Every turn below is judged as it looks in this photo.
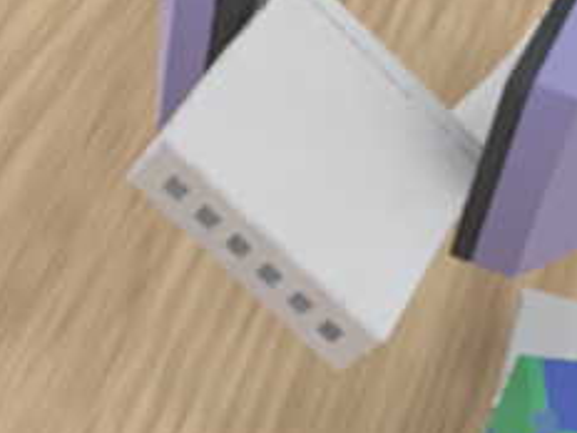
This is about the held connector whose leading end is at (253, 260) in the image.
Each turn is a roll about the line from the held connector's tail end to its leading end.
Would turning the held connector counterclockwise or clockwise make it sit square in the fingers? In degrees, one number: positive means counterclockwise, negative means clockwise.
28
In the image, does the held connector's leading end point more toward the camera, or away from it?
toward
